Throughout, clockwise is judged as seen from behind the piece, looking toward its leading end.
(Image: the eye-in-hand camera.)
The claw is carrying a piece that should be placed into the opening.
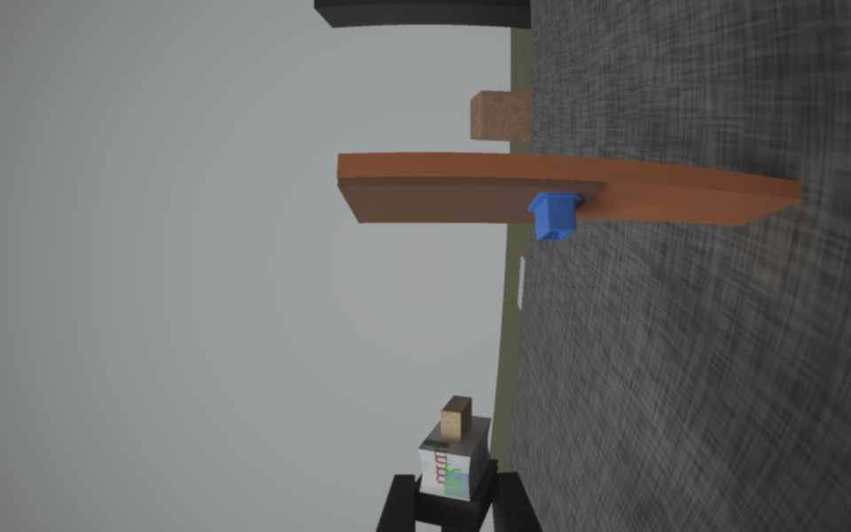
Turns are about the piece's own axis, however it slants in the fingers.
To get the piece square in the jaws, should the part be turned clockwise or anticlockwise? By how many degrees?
clockwise, 21°
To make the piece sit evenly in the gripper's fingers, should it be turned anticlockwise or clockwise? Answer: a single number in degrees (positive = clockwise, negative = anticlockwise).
21
